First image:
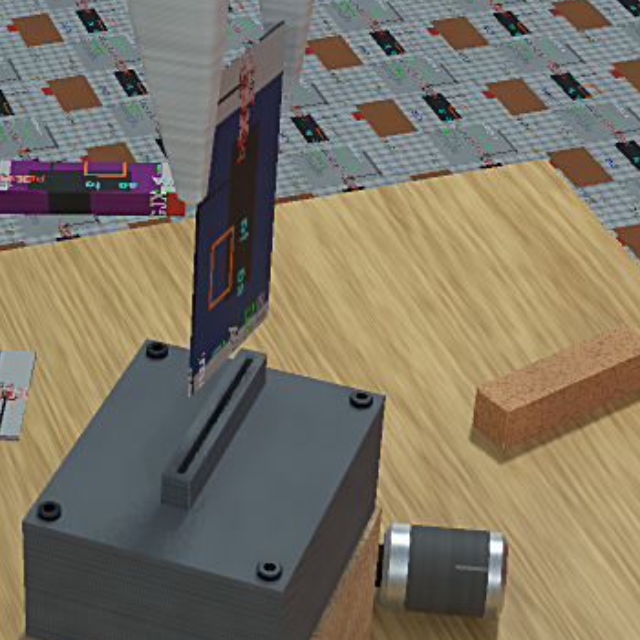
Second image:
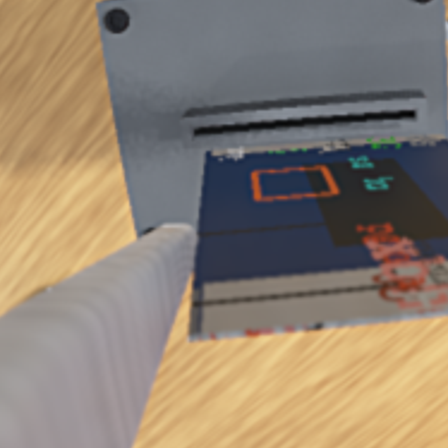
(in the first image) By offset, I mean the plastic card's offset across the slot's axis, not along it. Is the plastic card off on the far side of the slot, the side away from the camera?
Yes

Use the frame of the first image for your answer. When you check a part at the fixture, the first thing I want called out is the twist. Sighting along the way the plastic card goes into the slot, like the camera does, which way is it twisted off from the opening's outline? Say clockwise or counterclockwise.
clockwise

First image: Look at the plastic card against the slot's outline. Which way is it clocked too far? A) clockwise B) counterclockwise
A

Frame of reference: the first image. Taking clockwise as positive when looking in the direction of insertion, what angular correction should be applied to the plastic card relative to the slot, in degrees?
-3°

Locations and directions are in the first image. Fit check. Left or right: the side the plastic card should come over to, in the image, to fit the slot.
Left

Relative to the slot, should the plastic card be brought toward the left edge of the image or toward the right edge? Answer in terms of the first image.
It should be brought toward the left edge.

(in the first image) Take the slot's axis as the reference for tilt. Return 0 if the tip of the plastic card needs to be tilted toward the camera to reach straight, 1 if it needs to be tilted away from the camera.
1
